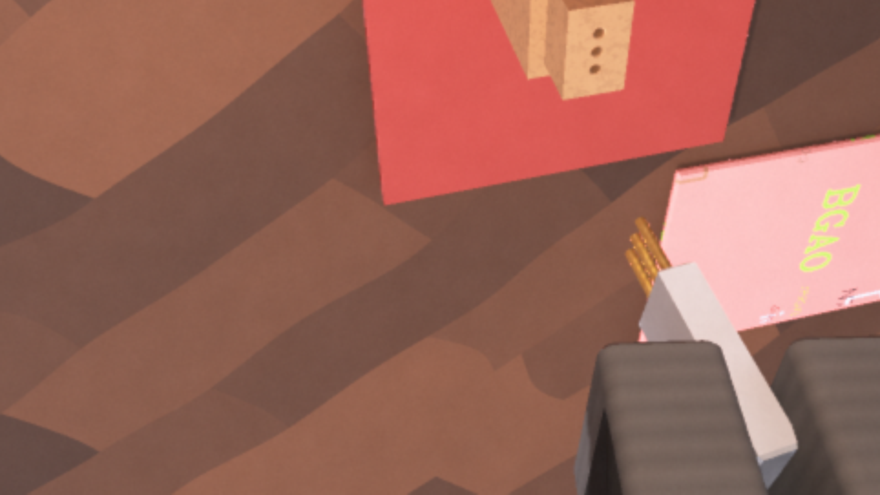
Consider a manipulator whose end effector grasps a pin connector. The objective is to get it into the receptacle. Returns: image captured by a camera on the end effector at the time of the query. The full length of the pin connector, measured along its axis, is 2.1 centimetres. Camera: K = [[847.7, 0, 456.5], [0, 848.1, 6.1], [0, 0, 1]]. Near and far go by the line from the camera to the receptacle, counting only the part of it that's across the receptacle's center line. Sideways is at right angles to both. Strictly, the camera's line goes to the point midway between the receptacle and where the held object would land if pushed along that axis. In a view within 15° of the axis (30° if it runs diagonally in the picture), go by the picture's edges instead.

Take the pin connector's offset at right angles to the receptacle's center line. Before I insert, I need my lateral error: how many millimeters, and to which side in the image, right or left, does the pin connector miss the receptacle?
5.7 mm, left
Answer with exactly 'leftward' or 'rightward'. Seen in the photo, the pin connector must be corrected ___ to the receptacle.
rightward
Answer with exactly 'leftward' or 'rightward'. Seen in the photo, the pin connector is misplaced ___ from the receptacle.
leftward
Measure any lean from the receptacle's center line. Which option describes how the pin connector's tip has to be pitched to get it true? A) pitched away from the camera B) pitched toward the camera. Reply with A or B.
A
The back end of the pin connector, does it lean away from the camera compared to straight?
Yes
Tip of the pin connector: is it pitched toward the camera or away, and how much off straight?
Toward, 8°
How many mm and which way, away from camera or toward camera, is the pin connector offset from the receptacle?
1.9 mm away from the camera.
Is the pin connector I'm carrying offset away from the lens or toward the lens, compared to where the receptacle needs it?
It's offset away from the lens.
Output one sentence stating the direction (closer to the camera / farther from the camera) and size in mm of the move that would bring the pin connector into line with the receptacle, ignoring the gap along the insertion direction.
Move it 1.9 mm closer to the camera.
